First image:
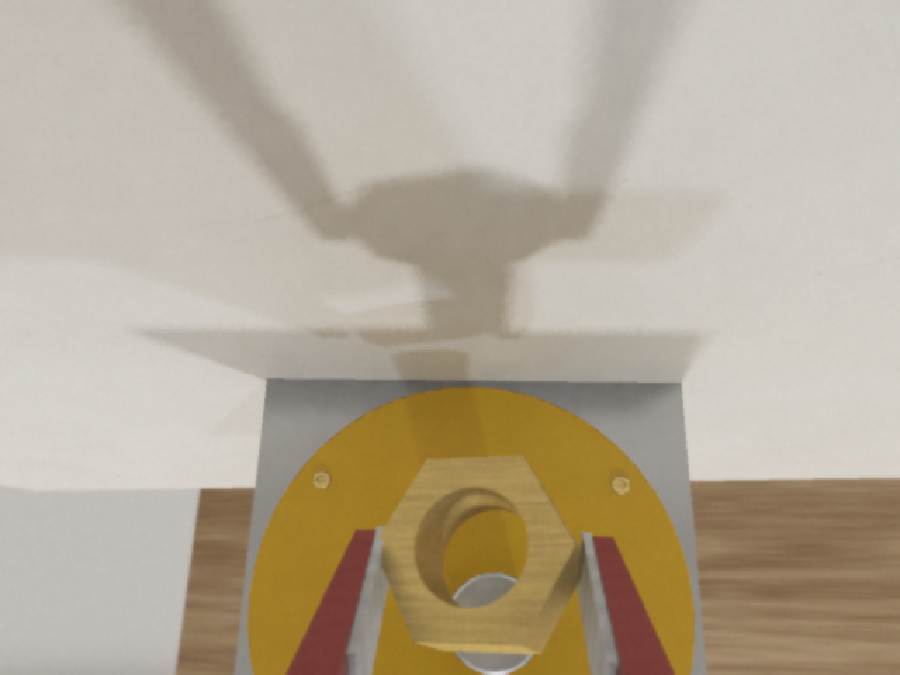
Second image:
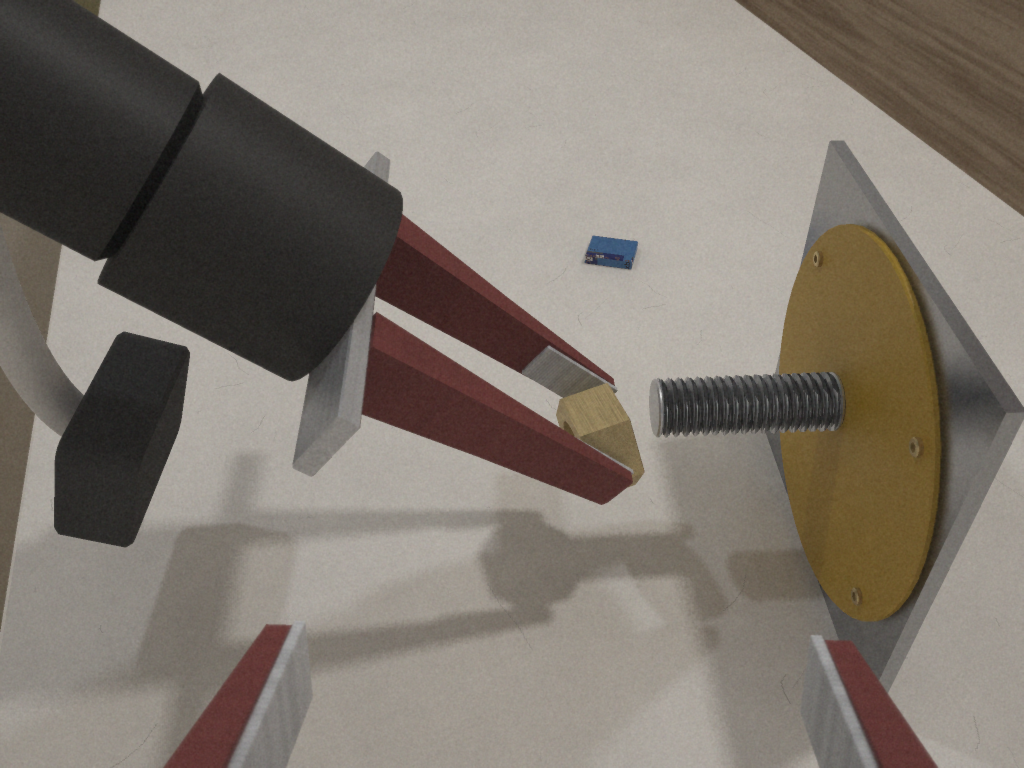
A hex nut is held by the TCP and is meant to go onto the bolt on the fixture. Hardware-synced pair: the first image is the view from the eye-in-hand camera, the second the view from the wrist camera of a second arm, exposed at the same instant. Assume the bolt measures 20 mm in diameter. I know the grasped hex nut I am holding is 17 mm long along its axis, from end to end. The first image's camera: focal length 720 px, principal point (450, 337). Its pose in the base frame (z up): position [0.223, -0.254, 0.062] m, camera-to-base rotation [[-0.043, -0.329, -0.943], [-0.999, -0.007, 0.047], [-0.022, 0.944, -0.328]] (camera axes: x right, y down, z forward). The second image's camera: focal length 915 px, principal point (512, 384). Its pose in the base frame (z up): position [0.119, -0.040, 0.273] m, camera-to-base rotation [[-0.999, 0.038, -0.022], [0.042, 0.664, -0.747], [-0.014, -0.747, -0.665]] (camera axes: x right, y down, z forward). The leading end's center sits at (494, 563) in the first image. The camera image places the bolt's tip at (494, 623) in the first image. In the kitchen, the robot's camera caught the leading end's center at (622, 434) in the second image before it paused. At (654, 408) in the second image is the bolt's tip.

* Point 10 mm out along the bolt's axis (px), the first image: (495, 625)
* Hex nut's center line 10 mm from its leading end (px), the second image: (594, 444)
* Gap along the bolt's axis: 10 mm
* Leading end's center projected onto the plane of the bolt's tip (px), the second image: (651, 433)
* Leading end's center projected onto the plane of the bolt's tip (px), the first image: (493, 564)
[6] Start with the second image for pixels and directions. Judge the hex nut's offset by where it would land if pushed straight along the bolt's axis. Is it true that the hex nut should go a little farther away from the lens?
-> No
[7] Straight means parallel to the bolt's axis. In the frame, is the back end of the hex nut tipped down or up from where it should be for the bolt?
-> down
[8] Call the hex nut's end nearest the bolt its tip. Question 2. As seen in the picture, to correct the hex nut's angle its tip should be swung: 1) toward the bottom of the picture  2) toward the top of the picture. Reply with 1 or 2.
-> 1
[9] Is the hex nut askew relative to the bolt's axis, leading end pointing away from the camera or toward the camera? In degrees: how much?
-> Away, 5 deg
